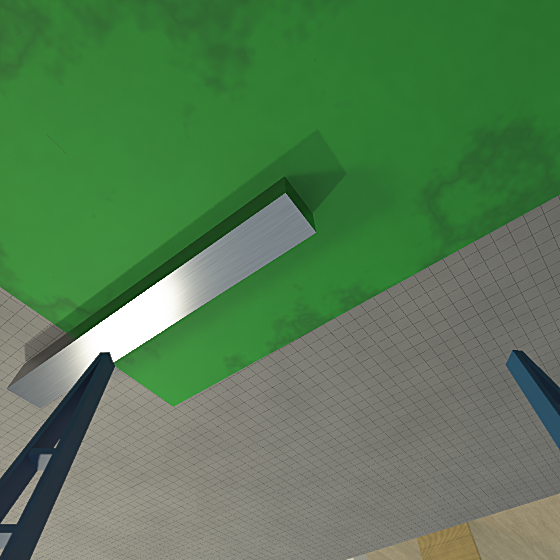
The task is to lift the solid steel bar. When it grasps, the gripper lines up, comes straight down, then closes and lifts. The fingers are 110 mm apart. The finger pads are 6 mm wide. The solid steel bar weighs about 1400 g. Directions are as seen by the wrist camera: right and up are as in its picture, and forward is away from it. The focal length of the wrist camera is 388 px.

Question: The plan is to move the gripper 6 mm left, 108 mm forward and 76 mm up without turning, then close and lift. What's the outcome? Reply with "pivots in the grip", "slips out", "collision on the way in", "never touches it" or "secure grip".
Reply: slips out

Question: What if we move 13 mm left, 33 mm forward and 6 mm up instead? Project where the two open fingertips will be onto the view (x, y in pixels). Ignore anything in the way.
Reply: [115, 324] and [419, 323]
